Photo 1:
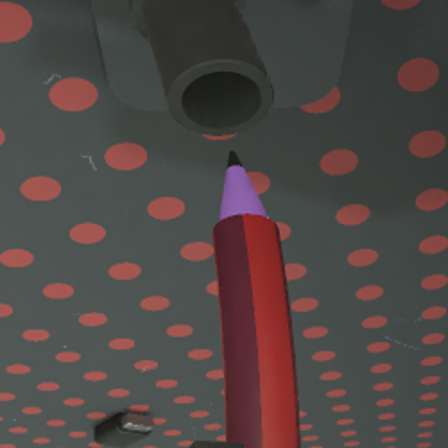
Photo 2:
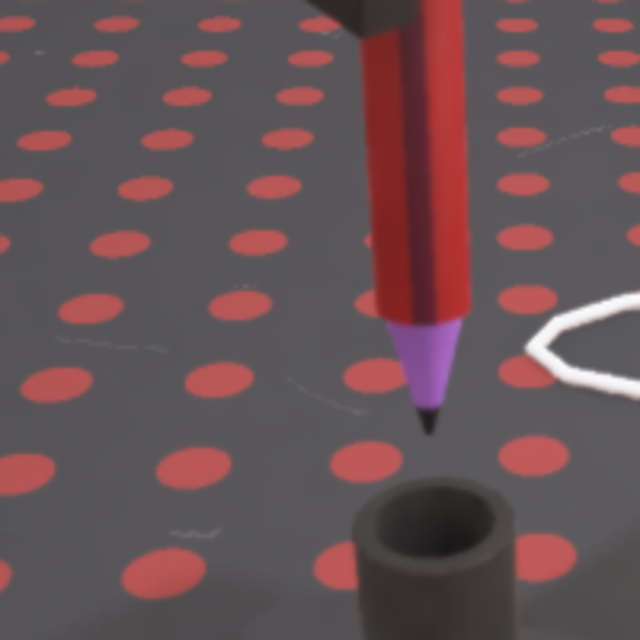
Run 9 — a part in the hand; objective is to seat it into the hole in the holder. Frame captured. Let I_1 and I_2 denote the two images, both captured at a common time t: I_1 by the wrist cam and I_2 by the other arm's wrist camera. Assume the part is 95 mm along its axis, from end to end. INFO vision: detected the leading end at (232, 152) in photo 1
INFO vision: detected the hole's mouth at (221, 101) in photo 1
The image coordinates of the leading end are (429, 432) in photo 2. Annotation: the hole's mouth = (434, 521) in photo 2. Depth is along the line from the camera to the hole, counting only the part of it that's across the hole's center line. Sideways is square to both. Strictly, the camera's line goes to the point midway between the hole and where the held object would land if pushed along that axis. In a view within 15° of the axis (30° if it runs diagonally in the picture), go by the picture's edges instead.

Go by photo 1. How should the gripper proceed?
Tilt the part's rear end 4° right, pivoting on its leading end. Then slide it straight in.

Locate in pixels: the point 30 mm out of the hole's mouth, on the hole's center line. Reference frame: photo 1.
(260, 238)

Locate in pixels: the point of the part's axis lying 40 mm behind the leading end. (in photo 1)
(260, 376)

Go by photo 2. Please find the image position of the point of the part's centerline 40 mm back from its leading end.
(414, 104)

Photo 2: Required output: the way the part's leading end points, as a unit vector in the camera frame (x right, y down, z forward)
[-0.05, 0.89, 0.44]

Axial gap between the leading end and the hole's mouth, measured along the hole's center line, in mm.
12.2 mm

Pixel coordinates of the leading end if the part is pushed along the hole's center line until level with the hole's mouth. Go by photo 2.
(434, 516)

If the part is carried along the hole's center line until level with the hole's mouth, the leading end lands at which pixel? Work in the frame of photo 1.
(217, 102)

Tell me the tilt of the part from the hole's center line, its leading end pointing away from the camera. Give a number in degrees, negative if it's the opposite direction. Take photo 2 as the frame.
-4

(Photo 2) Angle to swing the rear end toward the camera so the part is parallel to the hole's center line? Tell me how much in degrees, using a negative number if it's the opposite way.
4
